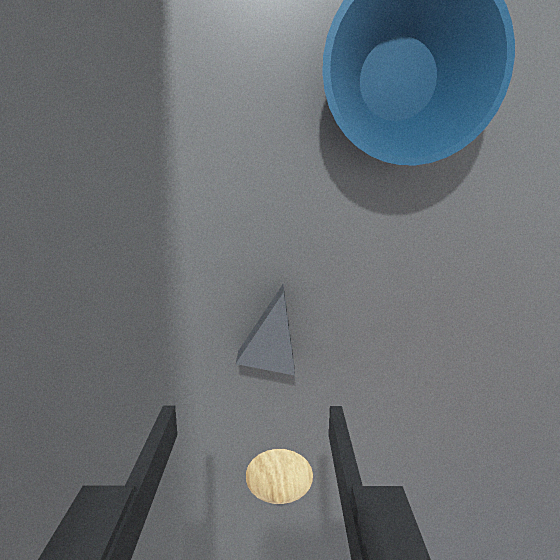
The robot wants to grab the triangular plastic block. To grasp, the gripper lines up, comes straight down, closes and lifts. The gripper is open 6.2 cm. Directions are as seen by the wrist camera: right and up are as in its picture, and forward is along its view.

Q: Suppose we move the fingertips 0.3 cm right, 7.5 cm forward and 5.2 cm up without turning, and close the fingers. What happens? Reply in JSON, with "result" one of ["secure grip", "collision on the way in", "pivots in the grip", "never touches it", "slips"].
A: {"result": "secure grip"}
